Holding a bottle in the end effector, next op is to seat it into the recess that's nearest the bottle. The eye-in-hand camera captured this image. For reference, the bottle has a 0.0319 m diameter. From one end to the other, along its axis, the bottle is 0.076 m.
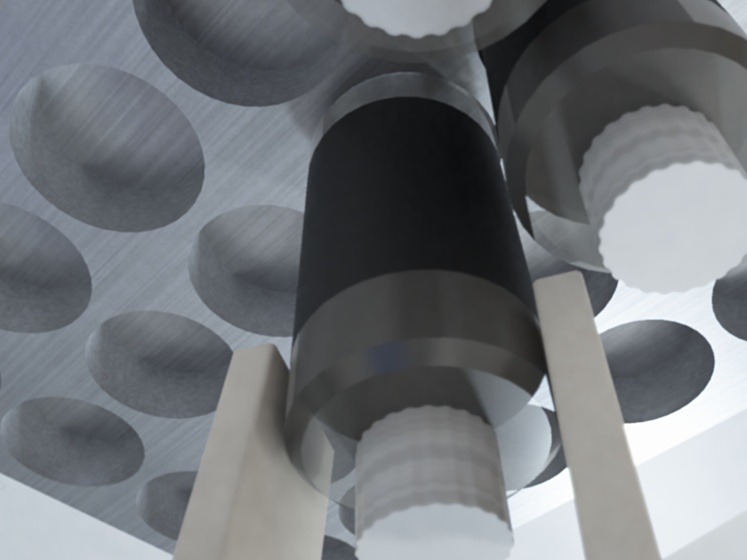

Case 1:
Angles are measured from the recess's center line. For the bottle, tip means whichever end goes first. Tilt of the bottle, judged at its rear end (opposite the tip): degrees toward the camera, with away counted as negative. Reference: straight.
-2°

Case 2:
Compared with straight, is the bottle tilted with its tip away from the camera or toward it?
It's tilted with its tip toward the camera.

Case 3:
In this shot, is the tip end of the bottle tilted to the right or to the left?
It's tilted to the left.

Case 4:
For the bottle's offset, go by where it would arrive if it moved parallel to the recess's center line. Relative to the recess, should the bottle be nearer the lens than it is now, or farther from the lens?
Farther

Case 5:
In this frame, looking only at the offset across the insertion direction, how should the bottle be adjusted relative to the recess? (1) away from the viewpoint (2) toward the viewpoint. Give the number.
1

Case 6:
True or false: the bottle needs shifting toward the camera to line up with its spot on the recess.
False

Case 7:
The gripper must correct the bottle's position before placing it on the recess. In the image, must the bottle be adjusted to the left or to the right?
To the right

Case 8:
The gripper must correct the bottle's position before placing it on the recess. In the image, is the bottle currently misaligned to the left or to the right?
To the left

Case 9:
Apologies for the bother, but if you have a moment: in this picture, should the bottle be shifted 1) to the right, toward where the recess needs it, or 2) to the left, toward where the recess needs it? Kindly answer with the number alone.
1
